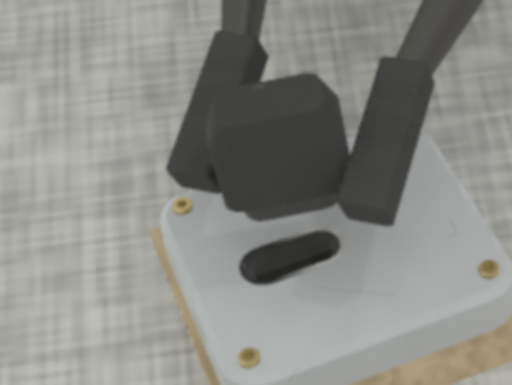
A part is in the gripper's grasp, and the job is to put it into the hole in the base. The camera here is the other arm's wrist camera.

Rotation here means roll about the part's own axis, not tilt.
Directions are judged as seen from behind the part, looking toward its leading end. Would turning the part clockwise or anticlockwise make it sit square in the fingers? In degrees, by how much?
28° clockwise

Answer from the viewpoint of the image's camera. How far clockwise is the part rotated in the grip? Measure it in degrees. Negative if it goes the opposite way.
-28

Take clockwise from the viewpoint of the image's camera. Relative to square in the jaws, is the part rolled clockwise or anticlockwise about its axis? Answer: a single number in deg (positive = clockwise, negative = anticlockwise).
-28

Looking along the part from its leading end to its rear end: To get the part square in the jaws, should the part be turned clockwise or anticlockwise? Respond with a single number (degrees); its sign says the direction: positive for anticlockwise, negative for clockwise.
+28
